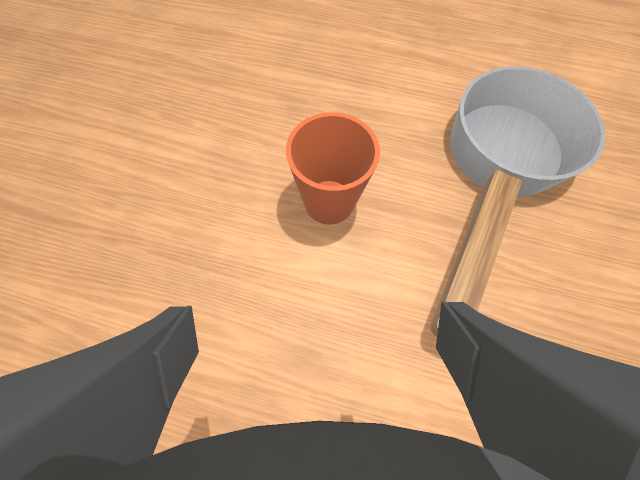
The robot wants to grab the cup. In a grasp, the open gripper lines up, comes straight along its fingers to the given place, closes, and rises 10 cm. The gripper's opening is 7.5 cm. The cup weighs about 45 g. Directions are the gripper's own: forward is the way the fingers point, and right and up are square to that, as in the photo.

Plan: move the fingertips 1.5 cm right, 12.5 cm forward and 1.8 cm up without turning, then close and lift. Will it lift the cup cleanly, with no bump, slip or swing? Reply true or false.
false

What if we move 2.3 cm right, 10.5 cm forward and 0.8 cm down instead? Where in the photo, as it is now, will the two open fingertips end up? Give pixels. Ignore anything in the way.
[293, 242] and [412, 240]

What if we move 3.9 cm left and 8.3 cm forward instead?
[176, 242] and [313, 240]

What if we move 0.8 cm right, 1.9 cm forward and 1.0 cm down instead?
[239, 321] and [439, 318]

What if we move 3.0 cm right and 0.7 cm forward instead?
[294, 314] and [519, 310]
